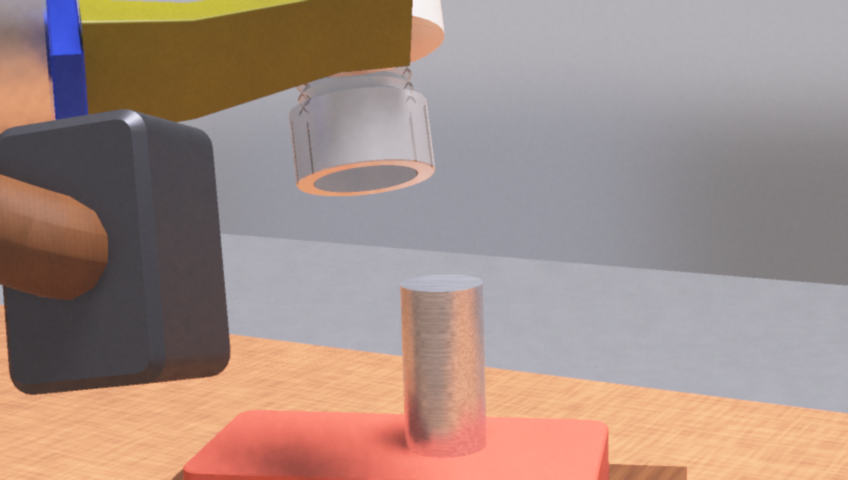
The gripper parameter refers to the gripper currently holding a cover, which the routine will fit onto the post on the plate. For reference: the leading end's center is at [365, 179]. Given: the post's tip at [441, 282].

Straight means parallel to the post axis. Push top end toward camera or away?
toward

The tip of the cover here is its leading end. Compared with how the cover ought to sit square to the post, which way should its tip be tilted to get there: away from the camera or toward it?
Away from the camera

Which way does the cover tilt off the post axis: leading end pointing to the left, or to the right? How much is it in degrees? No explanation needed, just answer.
4.9 degrees right

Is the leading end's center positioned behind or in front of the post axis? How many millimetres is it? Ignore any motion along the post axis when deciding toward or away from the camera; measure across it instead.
51.0 mm in front

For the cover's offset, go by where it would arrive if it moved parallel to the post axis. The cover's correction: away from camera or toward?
Away from the camera.

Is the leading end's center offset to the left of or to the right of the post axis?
left

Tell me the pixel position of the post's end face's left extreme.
[400, 284]

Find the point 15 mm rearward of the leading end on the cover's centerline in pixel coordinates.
[358, 114]

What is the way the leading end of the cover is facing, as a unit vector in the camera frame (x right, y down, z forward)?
[0.12, 0.97, -0.19]

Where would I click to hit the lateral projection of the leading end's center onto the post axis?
[437, 149]

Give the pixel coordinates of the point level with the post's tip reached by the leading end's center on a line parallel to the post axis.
[371, 332]

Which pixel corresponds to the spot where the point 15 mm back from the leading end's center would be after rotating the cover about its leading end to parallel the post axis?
[363, 111]
